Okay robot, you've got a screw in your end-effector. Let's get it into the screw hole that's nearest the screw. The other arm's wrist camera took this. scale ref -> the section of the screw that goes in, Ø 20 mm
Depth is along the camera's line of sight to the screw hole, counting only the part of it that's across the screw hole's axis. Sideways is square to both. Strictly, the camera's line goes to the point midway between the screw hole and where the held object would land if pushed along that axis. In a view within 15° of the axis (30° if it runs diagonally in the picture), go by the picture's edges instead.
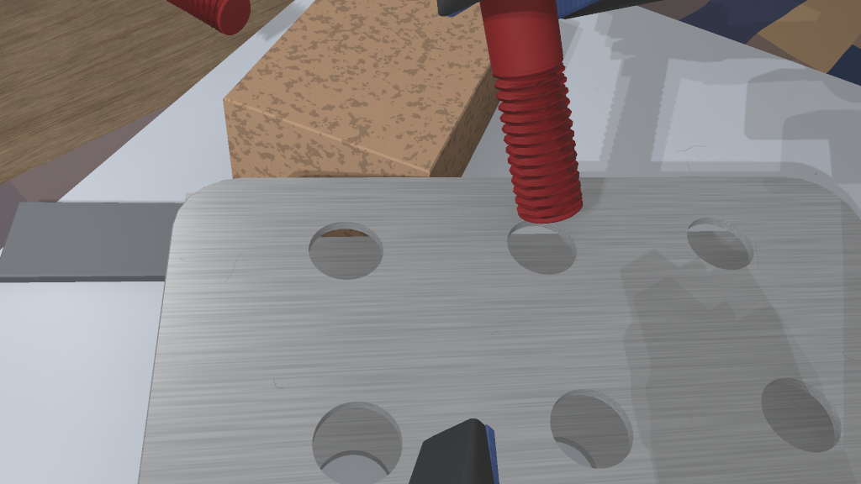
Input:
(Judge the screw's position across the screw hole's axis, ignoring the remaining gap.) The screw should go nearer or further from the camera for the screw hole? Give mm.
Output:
Nearer, 8.2 mm.
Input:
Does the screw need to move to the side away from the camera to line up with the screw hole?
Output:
No
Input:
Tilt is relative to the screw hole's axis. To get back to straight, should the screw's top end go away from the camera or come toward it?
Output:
Toward
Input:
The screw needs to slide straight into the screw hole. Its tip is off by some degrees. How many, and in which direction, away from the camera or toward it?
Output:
16 degrees, toward the camera.
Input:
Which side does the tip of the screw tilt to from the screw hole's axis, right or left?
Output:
Right
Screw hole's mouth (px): [541, 246]
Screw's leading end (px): [550, 209]
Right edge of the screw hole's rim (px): [575, 258]
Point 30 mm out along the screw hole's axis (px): [568, 175]
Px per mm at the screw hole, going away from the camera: 2.5
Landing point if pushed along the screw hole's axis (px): [544, 225]
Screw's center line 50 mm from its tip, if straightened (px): [600, 73]
